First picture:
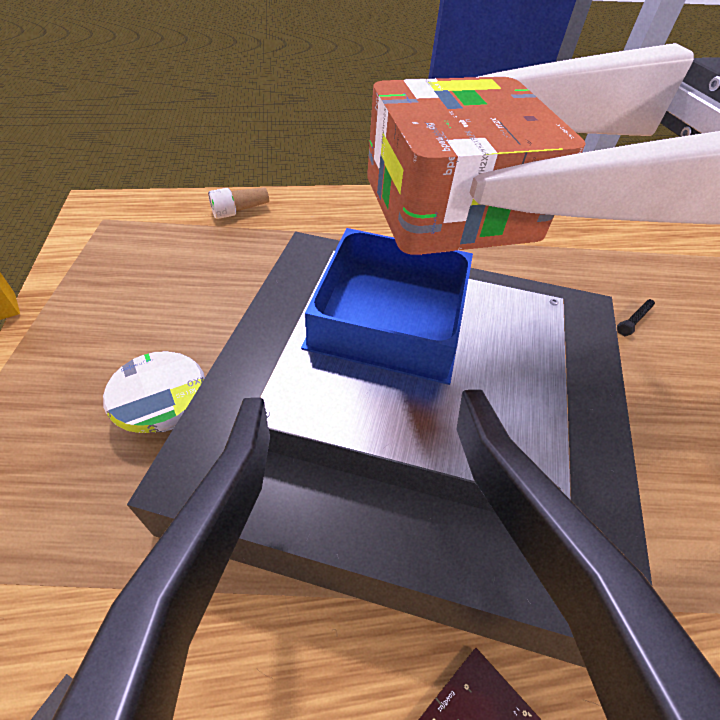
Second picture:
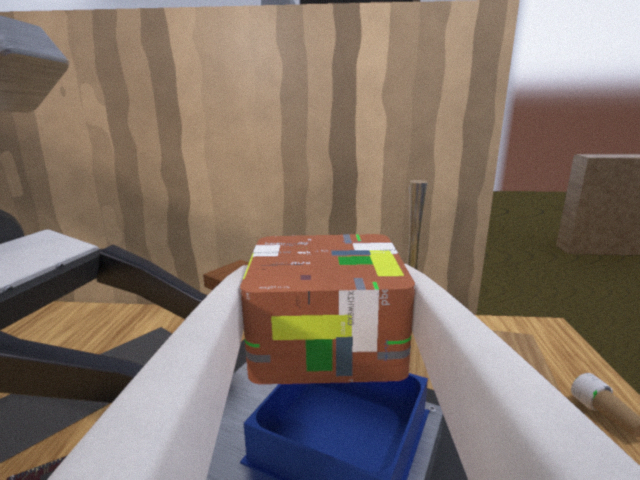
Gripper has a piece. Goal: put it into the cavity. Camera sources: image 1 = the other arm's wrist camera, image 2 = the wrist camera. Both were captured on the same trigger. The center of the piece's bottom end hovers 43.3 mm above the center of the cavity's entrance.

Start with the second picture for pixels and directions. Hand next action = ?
Turn the piece 28° clockwise, as seen from its top. Move the piece 7.3 mm right and 15.5 mm away from the camera. Then guide it straight in.
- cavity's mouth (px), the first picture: (395, 280)
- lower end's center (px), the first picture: (451, 203)
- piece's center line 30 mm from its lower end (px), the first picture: (469, 123)
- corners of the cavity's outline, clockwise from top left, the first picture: (348, 229), (470, 254), (454, 344), (308, 311)
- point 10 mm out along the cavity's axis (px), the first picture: (397, 263)
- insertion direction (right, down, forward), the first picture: [-0.05, 0.64, 0.77]
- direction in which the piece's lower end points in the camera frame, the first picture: [-0.05, 0.63, 0.78]
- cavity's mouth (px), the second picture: (342, 399)
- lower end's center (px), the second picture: (326, 337)
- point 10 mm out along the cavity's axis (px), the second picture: (342, 381)
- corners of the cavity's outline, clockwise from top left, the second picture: (313, 347), (424, 379), (386, 478), (247, 421)
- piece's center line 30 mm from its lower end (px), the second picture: (325, 267)
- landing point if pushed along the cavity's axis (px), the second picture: (326, 423)
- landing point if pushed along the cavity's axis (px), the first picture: (431, 289)
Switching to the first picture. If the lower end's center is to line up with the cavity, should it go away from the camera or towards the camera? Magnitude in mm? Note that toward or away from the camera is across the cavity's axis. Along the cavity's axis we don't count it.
away, 1.3 mm
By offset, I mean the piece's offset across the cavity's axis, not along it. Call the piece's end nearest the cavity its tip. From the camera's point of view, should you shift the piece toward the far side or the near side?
The far side
